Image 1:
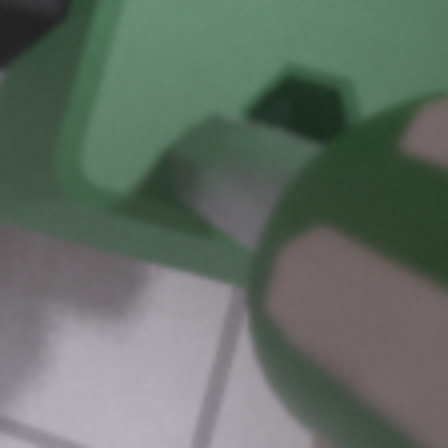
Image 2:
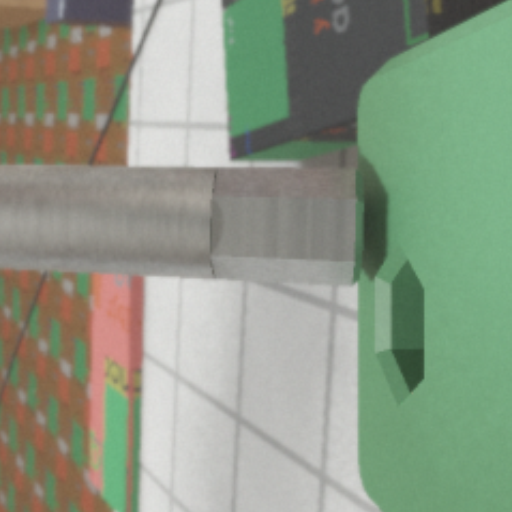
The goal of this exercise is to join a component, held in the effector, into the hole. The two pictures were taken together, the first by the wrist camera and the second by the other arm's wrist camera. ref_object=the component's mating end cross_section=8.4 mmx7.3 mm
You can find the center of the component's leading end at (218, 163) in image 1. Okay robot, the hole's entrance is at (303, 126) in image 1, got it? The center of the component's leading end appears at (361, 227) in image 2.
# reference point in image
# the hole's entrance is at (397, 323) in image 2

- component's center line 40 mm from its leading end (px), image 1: (415, 267)
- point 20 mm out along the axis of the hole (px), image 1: (431, 96)
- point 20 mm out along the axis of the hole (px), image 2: (89, 320)
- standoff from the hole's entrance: 0.0009 m
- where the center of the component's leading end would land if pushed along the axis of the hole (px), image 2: (374, 227)
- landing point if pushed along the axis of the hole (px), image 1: (213, 163)

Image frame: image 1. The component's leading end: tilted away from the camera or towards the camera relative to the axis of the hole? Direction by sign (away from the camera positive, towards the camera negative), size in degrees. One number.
8

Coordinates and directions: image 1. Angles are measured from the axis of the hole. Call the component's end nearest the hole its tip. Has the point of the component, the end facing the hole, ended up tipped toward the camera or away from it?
Away from it

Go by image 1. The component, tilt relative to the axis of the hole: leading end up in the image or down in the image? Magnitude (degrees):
up, 12 degrees

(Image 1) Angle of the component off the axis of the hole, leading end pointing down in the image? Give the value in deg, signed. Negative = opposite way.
-12

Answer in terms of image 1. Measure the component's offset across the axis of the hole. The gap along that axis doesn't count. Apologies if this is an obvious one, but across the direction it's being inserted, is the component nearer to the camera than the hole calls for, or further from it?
nearer

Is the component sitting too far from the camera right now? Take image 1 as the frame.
No

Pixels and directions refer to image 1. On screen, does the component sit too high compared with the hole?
No

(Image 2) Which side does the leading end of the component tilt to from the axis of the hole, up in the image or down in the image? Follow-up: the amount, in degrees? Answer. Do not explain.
down, 2 degrees

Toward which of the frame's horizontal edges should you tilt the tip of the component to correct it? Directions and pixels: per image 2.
Toward the top edge

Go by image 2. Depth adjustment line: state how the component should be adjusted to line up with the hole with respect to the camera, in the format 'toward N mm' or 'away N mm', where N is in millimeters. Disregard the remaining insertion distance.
toward 4.3 mm

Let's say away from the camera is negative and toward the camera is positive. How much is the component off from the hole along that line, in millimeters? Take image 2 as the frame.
-4.3 mm

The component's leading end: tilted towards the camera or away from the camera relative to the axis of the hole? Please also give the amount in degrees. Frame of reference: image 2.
towards, 14 degrees

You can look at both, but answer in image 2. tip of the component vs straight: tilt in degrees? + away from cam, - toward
-14°
